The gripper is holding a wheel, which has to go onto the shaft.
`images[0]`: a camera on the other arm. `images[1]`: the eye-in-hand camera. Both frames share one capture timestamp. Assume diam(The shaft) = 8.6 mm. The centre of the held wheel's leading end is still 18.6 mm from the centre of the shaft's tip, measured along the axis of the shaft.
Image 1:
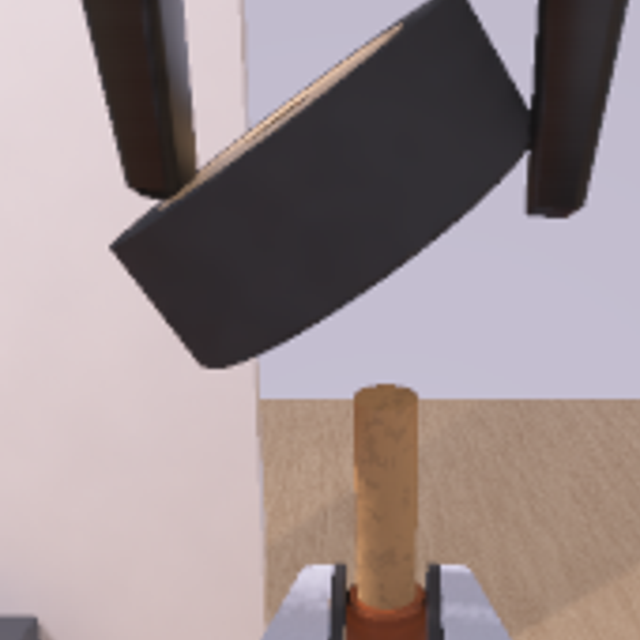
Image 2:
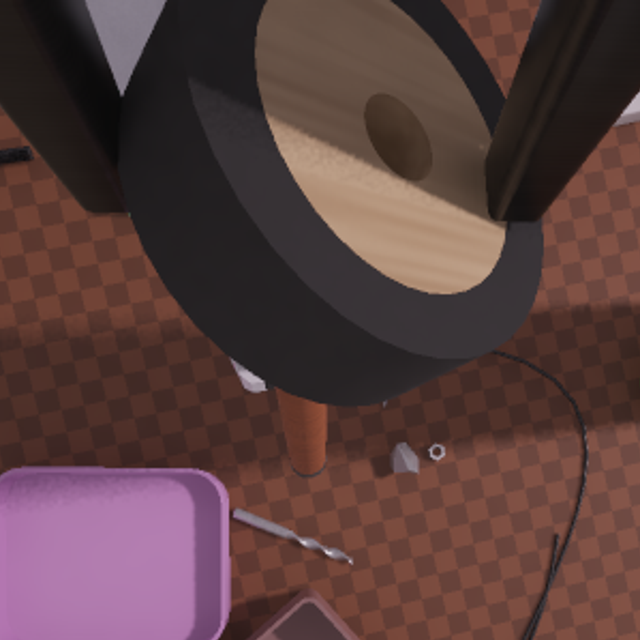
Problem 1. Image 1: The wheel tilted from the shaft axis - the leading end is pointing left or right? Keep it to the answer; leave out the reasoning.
right
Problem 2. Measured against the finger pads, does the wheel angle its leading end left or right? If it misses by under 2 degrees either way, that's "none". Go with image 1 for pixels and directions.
right
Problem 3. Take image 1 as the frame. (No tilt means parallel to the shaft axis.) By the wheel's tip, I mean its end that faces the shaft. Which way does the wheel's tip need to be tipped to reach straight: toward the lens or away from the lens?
Away from the lens, by 4.7°.
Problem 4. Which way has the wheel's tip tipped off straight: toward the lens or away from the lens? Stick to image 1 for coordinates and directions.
Toward the lens, by 4.7°.
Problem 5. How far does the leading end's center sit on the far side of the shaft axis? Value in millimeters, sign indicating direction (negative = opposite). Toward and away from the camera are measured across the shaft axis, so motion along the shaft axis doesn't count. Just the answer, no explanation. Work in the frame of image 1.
2.8
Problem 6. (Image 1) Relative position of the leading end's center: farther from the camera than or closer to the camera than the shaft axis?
farther
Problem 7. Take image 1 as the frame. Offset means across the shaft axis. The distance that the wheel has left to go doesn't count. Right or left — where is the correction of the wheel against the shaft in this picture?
Right
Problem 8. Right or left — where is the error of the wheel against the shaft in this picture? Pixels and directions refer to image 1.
Left
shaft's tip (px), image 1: (385, 397)
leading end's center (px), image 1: (363, 247)
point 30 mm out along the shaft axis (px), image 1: (385, 155)
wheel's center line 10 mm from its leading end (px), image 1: (316, 176)
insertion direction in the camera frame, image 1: [0.00, 0.83, 0.56]
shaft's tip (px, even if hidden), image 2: (292, 279)
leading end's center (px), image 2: (310, 222)
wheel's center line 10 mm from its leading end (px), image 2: (356, 178)
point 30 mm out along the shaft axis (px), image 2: (280, 143)
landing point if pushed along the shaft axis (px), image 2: (312, 293)
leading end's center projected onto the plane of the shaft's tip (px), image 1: (365, 388)
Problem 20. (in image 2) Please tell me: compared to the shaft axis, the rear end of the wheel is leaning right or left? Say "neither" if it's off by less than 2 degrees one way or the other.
right
